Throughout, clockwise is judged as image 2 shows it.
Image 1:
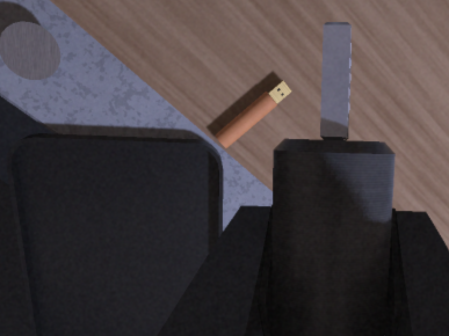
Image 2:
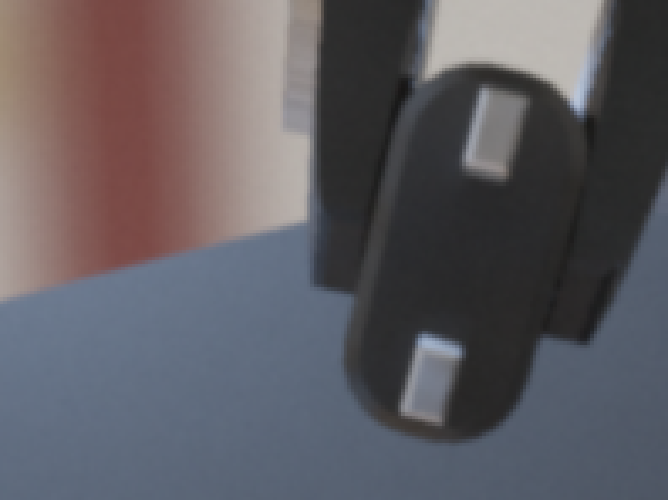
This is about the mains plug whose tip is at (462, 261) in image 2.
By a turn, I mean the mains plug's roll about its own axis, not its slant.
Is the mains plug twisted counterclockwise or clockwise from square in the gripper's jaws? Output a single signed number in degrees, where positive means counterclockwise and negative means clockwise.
-2
